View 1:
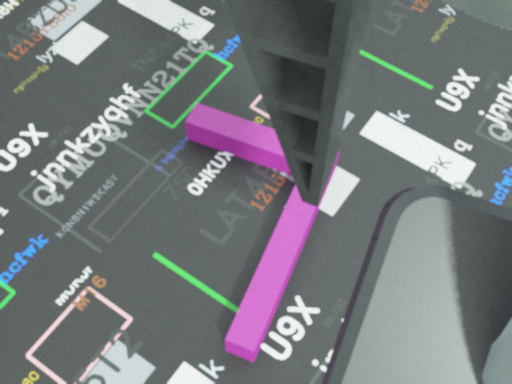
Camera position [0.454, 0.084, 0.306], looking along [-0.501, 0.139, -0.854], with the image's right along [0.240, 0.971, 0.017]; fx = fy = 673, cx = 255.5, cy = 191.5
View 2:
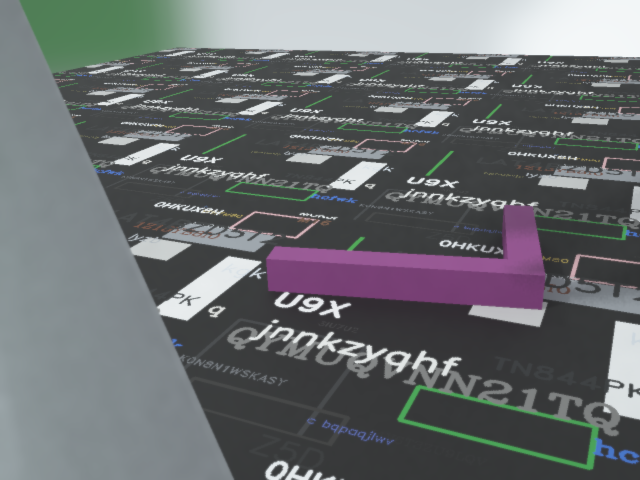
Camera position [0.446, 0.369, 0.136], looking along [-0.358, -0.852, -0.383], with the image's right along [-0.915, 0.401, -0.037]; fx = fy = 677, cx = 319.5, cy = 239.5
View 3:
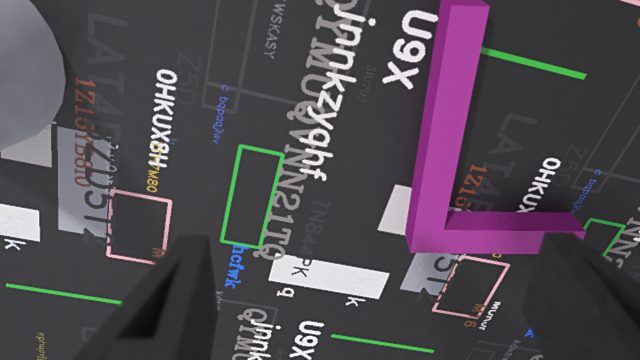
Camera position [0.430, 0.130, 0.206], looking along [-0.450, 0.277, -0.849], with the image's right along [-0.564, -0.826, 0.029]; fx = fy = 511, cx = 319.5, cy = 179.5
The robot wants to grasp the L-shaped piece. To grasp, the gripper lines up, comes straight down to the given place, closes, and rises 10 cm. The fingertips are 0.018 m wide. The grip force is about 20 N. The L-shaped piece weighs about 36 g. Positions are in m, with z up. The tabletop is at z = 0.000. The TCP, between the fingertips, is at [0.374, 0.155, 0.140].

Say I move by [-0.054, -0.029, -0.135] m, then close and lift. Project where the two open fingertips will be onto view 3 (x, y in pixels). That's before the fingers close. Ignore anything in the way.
[394, 104] and [522, 104]

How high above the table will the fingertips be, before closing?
0.004 m

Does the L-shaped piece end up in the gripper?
Yes
